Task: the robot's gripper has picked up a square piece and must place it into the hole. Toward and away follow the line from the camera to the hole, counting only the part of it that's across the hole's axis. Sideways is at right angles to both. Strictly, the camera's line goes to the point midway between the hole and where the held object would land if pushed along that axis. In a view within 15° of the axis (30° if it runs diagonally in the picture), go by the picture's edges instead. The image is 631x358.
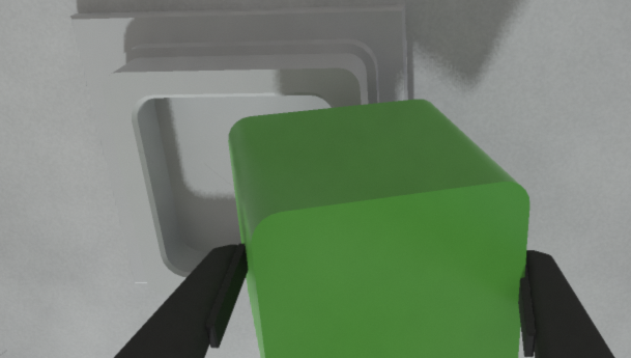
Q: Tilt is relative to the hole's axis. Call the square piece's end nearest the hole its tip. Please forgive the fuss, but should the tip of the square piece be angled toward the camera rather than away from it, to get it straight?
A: Yes

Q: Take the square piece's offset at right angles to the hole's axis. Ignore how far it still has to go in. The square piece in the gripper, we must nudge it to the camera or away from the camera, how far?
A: Away from the camera, 11.8 mm.

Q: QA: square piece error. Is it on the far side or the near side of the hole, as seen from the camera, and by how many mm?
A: Near side, 11.8 mm

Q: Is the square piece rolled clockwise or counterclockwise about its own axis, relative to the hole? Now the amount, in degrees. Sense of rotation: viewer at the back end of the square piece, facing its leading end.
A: 1° clockwise

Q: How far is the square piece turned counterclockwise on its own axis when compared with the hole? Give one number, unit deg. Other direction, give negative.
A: -1

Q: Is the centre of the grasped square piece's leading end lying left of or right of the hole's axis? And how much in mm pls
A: 19.0 mm right

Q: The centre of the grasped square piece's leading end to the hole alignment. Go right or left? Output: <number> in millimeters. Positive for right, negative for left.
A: -19.0

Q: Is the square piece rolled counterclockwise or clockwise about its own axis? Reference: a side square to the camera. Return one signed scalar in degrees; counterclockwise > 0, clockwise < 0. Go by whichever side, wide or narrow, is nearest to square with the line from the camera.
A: -21
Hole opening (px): [244, 191]
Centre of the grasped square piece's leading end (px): [341, 205]
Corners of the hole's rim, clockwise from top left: [131, 99], [332, 96], [346, 275], [168, 274]
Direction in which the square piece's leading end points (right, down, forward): [-0.27, -0.44, 0.86]
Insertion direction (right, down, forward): [0.07, -0.46, 0.88]
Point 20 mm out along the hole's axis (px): [217, 236]
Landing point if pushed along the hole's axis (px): [347, 185]
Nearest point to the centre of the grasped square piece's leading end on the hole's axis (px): [232, 212]
